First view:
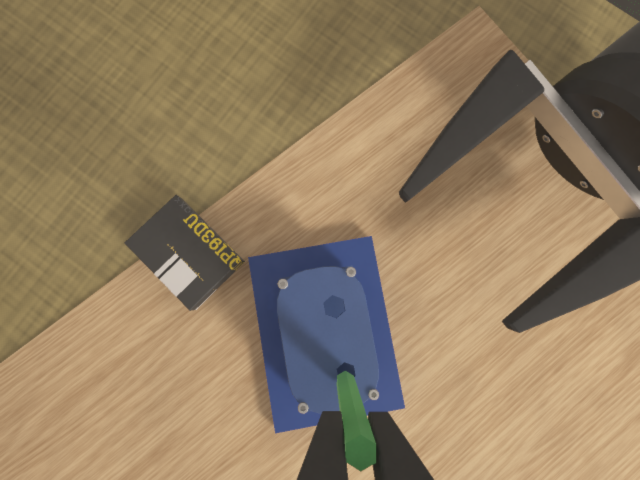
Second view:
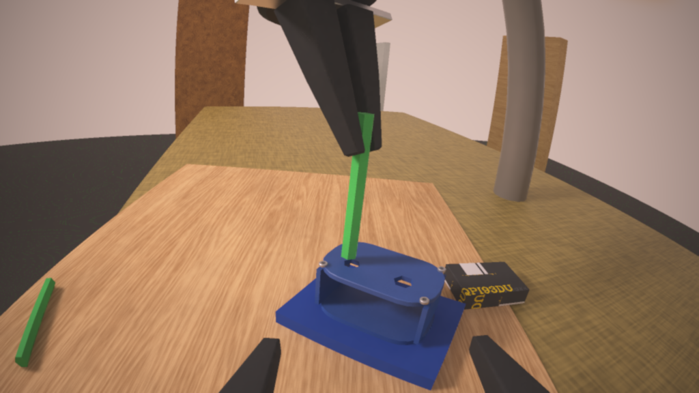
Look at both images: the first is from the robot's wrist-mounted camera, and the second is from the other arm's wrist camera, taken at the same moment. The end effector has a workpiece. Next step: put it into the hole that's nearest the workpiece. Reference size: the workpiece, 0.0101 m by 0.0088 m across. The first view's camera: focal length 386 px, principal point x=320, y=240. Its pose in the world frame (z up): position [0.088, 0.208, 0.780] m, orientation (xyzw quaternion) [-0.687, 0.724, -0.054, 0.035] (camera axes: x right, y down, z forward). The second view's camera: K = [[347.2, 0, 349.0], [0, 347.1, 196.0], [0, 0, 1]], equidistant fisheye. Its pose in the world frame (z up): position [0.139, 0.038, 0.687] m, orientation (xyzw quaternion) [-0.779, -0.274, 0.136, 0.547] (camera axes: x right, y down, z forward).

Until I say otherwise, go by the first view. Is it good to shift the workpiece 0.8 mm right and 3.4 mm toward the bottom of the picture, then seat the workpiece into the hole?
Not yet. That move goes the wrong way. Swing the workpiece's back end 2.1 deg right, pivoting on its tip. Roll it 10.9 deg counterclockwise, as seen from its back end. Shift the workpiece 0.8 mm right and 3.4 mm toward the top of the picture. Then slide it straight in.
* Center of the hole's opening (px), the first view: x=346, y=372
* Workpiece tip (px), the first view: x=345, y=380
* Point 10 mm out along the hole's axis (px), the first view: x=347, y=376
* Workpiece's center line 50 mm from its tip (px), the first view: x=352, y=412
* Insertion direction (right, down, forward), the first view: [-0.02, 0.13, 0.99]
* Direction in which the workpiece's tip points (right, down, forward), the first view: [0.01, 0.12, 0.99]
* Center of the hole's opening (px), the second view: x=351, y=263
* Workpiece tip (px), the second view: x=348, y=255
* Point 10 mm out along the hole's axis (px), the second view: x=353, y=249
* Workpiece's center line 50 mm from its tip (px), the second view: x=358, y=178
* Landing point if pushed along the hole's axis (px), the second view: x=348, y=260
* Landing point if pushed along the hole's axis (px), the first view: x=344, y=379
